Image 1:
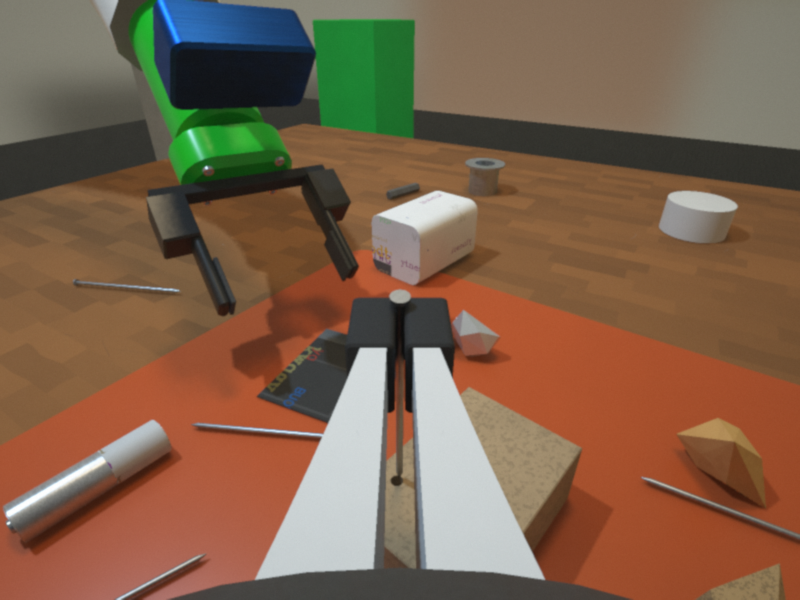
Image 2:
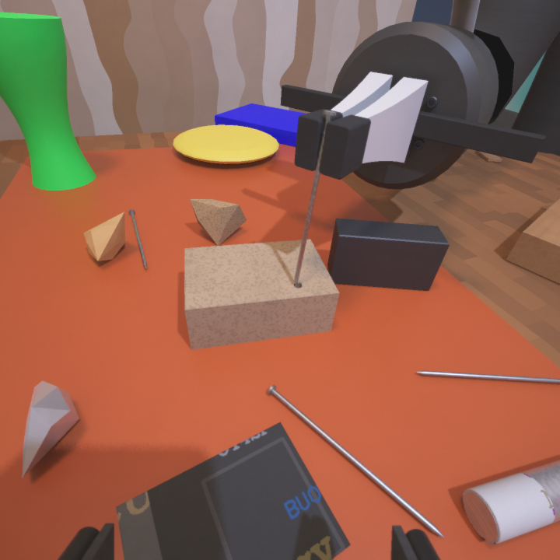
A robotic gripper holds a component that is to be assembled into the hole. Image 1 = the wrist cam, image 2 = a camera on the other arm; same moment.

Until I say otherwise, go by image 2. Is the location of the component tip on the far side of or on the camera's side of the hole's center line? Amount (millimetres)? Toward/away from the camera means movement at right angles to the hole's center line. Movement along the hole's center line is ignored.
Camera's side, 1 mm

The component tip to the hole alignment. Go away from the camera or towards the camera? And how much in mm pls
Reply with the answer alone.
Away, 1 mm

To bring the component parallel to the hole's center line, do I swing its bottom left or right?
Right

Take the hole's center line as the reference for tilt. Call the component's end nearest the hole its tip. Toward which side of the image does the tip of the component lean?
Left

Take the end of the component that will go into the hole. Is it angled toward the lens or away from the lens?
Toward the lens

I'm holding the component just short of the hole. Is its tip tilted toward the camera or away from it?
Toward the camera.
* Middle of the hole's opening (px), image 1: [396, 480]
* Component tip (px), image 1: [399, 477]
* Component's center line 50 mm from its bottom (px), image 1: [399, 369]
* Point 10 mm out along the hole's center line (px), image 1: [396, 458]
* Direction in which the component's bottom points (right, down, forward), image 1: [0.00, 0.77, 0.64]
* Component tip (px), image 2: [295, 285]
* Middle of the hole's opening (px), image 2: [298, 285]
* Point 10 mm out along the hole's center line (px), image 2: [300, 268]
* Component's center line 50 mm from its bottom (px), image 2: [316, 177]
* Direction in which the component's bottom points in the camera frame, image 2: [-0.14, 0.84, 0.52]
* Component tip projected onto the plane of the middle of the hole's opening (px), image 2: [295, 285]
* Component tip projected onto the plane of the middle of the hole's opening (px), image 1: [399, 477]

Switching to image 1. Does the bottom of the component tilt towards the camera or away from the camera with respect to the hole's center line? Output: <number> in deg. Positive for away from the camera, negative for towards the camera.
8
